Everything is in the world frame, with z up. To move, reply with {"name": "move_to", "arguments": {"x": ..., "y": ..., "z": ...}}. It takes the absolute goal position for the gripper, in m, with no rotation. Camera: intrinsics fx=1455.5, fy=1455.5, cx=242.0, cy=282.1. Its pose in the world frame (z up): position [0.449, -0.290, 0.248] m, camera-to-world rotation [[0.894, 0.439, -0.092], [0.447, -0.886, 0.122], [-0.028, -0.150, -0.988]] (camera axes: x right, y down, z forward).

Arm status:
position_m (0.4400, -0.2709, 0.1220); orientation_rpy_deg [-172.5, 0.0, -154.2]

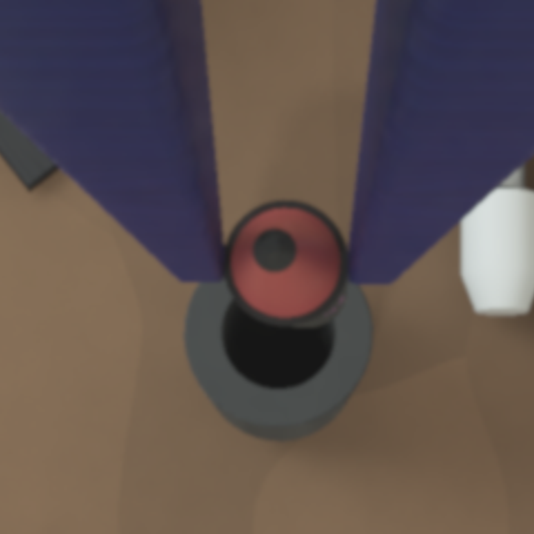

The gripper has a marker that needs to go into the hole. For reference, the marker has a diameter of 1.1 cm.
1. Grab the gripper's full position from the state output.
(0.4400, -0.2709, 0.1220)
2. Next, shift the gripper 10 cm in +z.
{"name": "move_to", "arguments": {"x": 0.4400, "y": -0.2709, "z": 0.2220}}
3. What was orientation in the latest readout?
[-172.5, 0.0, -154.2]
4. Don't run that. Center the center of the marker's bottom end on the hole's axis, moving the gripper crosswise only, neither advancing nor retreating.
{"name": "move_to", "arguments": {"x": 0.4377, "y": -0.2763, "z": 0.1220}}
